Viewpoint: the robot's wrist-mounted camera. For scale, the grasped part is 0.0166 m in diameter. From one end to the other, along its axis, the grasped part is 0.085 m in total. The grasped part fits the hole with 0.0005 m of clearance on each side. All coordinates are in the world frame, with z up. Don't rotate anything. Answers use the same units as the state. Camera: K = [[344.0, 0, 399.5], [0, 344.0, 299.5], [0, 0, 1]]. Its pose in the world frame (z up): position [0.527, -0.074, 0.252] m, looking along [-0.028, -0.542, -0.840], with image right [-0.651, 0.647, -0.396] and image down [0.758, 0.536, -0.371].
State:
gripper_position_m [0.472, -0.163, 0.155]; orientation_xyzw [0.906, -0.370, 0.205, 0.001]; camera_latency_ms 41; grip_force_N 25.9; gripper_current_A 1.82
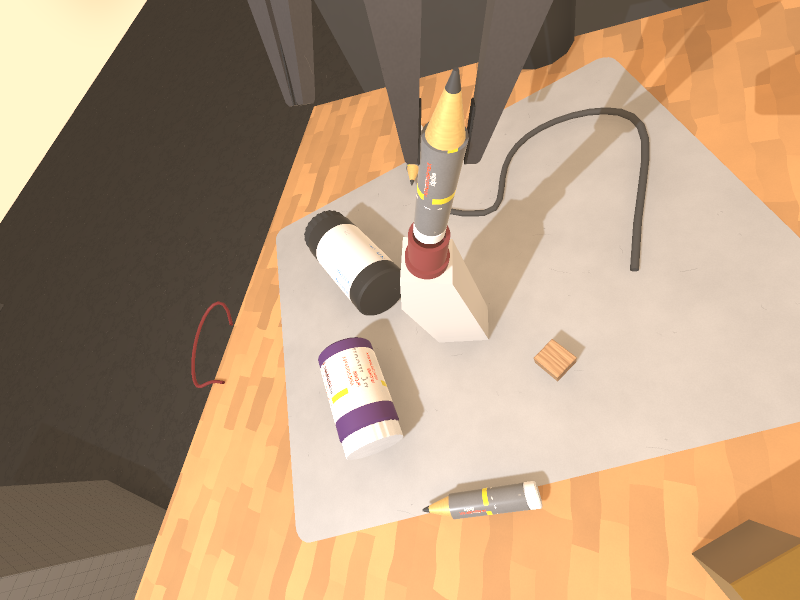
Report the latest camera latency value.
41 ms

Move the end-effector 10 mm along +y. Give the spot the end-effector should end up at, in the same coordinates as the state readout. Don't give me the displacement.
[0.472, -0.153, 0.155]
